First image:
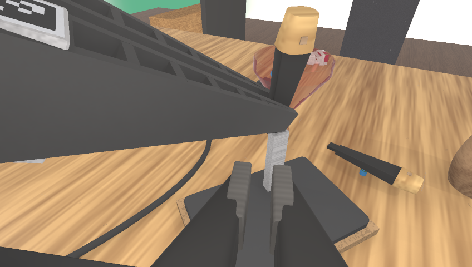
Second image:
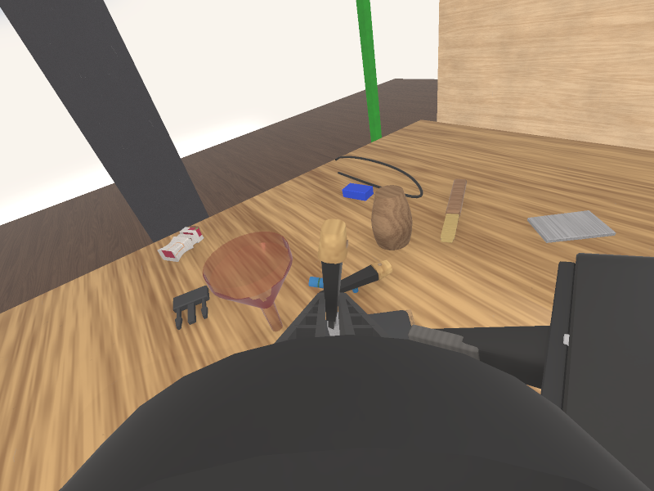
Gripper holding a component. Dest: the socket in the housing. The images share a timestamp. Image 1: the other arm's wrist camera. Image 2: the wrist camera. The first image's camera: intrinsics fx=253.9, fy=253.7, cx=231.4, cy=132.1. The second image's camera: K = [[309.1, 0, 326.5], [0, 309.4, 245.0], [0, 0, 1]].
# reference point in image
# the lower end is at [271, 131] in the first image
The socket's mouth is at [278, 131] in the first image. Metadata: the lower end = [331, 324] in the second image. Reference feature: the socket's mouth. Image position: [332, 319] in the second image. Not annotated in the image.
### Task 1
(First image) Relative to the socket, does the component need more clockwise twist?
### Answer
No.
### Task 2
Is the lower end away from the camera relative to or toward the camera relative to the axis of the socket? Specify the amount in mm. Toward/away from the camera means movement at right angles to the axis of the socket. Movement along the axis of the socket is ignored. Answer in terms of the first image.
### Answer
Toward, 2.6 mm
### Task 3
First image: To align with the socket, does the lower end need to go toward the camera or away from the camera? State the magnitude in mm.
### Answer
Away, 2.6 mm
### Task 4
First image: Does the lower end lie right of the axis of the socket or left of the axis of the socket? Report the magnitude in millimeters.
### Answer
Left, 4.2 mm
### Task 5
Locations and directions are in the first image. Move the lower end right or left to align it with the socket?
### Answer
Right
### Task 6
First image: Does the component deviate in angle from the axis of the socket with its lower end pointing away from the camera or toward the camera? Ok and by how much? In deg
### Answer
Away, 9°
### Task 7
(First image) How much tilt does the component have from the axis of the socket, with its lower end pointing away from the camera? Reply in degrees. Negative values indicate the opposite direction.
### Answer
9
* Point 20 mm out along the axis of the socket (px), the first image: [282, 100]
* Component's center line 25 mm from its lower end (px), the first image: [280, 96]
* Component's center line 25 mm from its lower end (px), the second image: [332, 293]
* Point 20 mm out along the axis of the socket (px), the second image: [326, 295]
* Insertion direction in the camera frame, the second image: [0.19, 0.79, 0.58]
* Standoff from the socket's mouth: 1.2 mm
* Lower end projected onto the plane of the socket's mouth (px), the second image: [332, 325]
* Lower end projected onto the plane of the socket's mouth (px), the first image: [271, 132]
